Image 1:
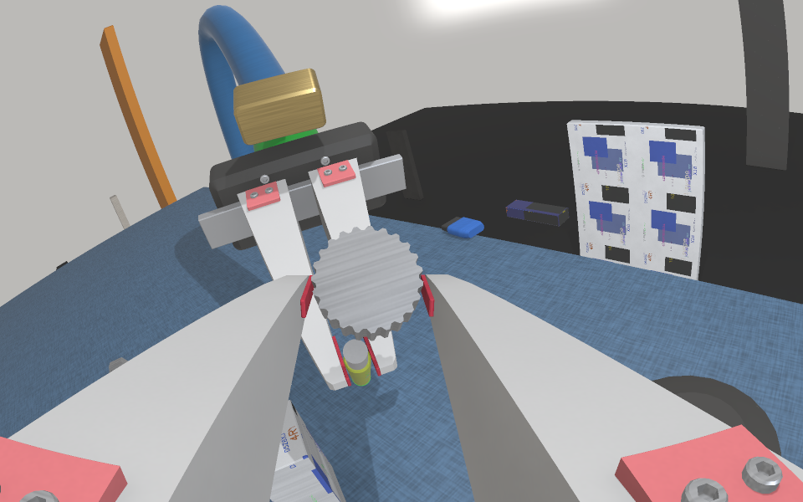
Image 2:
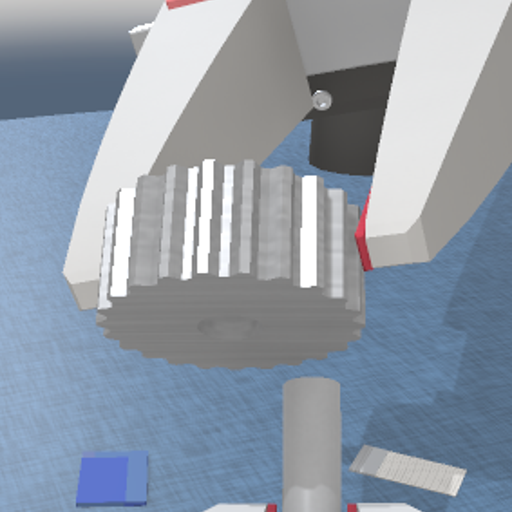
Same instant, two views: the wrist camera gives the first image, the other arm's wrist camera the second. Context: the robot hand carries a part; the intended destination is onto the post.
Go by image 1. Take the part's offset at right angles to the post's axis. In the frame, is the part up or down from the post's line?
It's up from the line in the frame.
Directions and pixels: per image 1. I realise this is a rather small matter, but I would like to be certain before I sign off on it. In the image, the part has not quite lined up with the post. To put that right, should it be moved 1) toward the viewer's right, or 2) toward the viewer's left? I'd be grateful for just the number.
2
